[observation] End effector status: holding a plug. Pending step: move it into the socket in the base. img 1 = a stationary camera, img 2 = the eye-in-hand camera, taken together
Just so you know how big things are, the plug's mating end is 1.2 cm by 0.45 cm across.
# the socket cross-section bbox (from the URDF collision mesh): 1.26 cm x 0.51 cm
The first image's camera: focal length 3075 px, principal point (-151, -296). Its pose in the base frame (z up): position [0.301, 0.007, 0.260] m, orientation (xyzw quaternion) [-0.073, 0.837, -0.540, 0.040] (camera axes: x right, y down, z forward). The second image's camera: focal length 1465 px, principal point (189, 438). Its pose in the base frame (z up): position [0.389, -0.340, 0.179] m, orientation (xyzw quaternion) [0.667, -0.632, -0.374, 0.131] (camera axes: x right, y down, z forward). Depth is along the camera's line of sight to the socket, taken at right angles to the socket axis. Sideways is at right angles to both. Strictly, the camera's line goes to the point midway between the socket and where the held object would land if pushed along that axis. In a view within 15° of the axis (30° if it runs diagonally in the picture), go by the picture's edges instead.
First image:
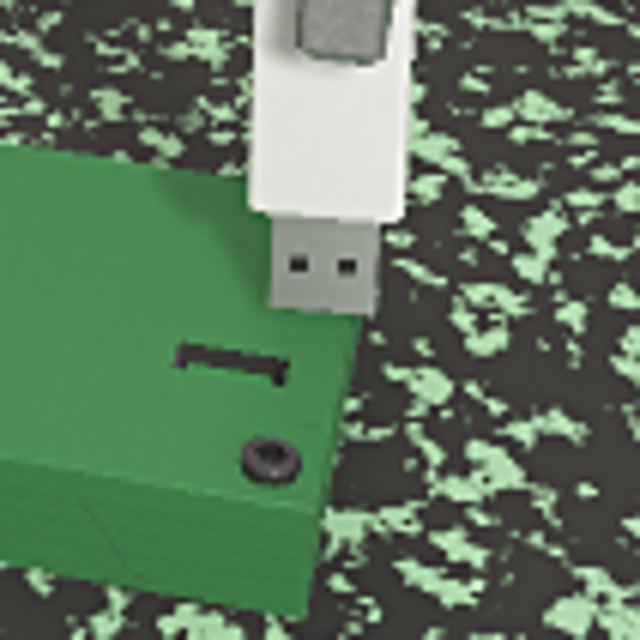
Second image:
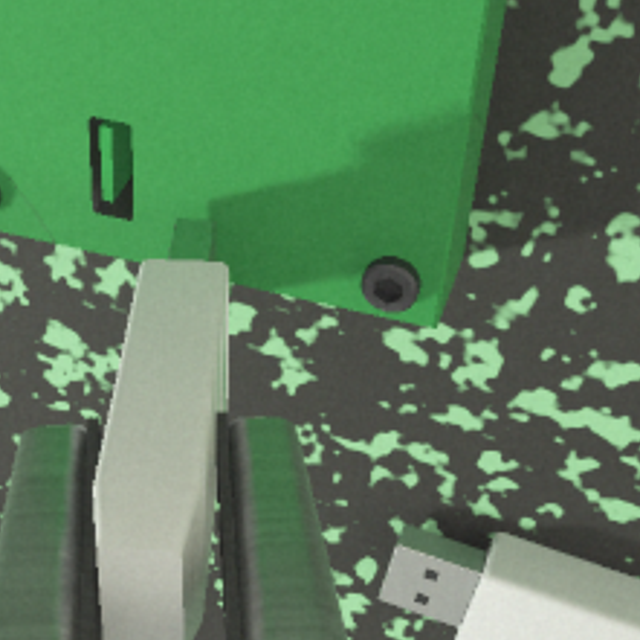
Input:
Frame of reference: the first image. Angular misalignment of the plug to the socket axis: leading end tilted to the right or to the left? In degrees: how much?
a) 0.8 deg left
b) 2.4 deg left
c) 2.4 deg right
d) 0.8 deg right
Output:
c
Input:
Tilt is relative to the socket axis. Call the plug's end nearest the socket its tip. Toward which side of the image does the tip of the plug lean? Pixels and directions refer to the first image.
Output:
Right
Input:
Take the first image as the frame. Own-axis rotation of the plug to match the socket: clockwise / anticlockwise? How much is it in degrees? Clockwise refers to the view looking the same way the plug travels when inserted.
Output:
clockwise, 2.2 deg
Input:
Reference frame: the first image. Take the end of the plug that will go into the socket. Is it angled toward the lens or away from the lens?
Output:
Toward the lens
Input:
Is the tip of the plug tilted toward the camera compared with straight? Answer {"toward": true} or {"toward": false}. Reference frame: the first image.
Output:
{"toward": true}
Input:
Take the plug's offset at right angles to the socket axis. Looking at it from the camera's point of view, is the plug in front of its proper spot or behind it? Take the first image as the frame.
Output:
behind
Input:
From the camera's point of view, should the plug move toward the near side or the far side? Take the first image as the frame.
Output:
Toward the near side.
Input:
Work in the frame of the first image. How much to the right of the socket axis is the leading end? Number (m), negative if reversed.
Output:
0.0096
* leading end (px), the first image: (322, 306)
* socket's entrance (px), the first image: (231, 363)
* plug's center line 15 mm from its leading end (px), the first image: (327, 180)
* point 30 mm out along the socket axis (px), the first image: (248, 134)
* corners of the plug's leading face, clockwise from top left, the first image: (271, 294), (376, 304), (374, 318), (267, 308)
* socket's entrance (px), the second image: (111, 169)
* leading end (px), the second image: (196, 264)
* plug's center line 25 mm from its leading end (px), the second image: (174, 403)
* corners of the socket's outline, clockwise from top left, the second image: (88, 115), (131, 124), (133, 221), (92, 212)
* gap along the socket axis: 0.0020 m
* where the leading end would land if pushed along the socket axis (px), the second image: (202, 254)
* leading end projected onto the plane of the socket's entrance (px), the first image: (321, 320)
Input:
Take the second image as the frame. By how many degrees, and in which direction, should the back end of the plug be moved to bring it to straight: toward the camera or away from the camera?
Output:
9.7°, away from the camera
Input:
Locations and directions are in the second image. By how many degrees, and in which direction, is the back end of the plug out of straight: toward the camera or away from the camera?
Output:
9.7°, toward the camera
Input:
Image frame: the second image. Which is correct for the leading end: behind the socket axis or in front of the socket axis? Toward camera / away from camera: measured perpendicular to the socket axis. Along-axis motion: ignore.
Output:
behind
